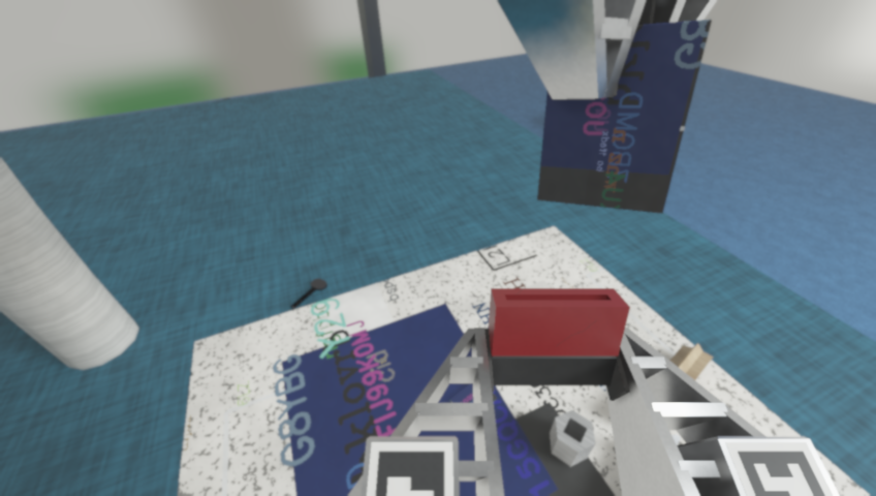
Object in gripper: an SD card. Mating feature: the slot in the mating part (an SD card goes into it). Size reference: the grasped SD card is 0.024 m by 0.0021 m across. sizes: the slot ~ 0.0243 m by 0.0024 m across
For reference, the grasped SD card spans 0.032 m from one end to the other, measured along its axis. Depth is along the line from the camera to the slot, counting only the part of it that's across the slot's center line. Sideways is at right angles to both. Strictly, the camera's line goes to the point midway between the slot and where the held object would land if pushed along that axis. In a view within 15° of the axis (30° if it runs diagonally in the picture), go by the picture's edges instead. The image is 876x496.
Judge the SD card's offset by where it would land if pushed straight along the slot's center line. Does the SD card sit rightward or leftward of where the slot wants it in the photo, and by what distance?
Rightward, 4.6 mm

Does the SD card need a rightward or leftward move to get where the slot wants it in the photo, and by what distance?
Leftward, 4.6 mm

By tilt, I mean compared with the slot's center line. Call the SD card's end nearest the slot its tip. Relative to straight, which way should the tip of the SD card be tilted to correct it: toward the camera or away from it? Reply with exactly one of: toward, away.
toward

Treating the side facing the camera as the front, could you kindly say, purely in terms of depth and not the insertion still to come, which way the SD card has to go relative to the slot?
Toward the front

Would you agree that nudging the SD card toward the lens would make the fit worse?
No
